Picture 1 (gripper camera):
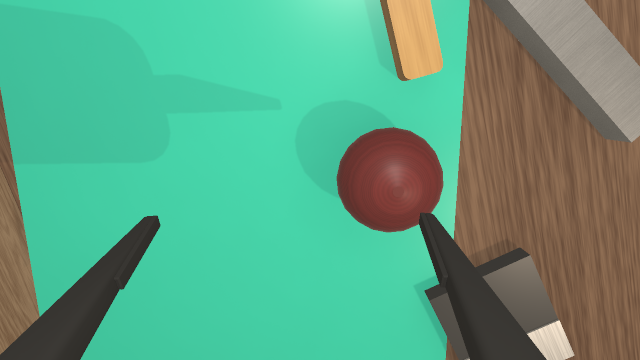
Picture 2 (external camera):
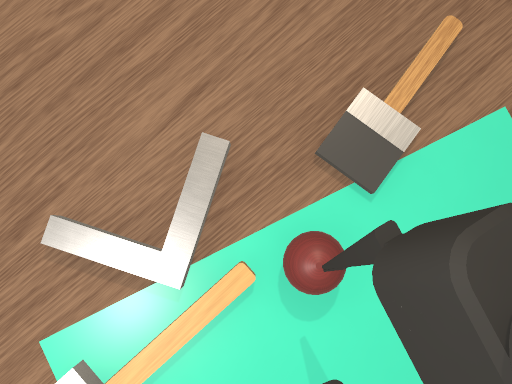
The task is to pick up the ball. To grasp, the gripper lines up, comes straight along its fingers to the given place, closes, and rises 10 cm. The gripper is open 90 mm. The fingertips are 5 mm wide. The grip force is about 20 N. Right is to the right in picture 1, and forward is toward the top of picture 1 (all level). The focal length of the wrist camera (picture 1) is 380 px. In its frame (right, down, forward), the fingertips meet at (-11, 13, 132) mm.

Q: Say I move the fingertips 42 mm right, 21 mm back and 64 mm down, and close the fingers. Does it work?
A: No

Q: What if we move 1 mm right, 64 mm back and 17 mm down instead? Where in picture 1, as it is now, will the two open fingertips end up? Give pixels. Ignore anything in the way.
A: (192, 352) and (404, 352)

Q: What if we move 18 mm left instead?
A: (108, 219) and (367, 217)

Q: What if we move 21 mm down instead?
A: (182, 203) and (406, 201)

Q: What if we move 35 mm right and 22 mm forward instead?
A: (257, 156) and (528, 153)

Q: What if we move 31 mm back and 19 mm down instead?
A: (185, 278) and (403, 277)

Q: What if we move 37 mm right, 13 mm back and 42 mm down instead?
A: (280, 219) and (475, 217)

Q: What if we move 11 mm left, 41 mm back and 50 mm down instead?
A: (188, 268) and (369, 267)

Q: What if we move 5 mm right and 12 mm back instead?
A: (176, 251) and (431, 249)
